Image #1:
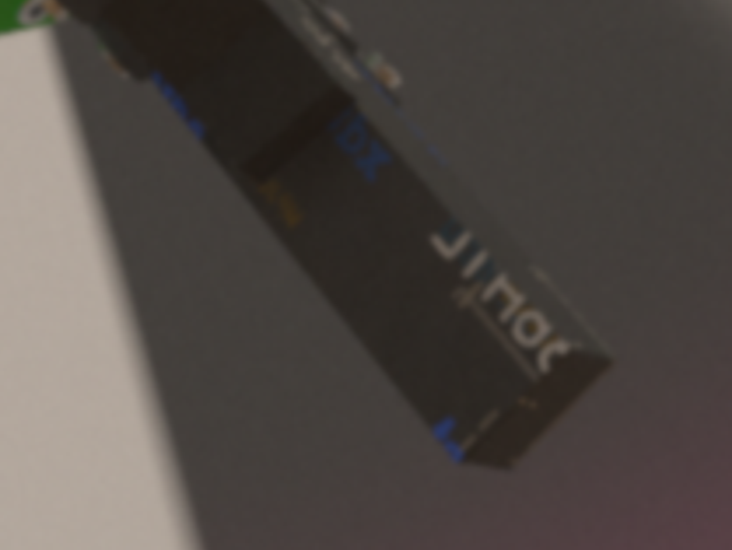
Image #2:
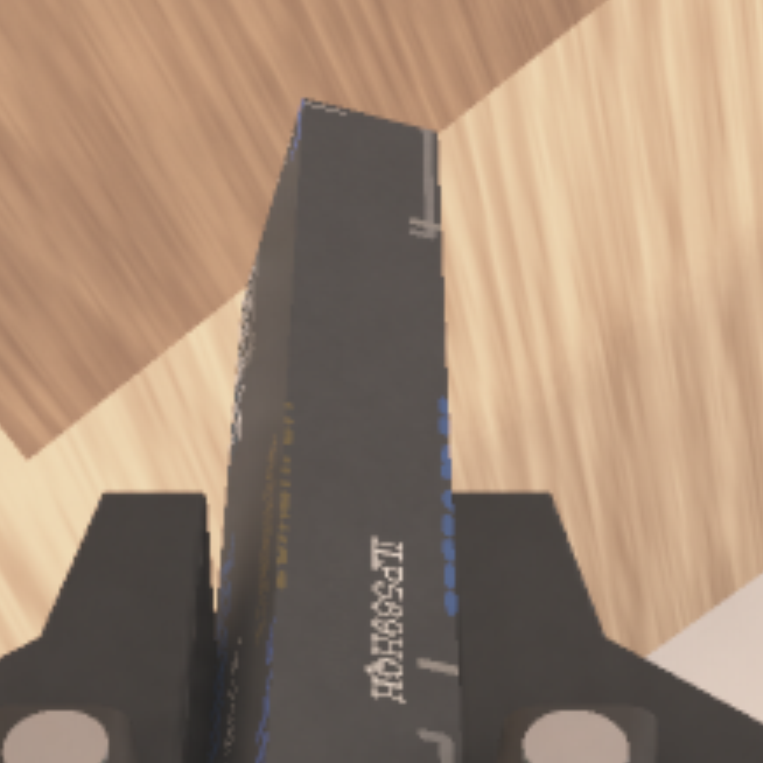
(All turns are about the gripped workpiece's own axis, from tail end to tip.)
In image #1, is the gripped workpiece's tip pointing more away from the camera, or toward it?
Toward
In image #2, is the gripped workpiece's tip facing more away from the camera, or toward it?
Away
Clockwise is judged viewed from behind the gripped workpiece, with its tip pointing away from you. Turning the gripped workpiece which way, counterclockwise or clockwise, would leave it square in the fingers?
Counterclockwise
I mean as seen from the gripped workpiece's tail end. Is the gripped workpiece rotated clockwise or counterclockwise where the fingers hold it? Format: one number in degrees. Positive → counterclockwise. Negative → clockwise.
-16
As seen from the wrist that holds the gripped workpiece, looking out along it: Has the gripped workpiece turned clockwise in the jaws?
Yes
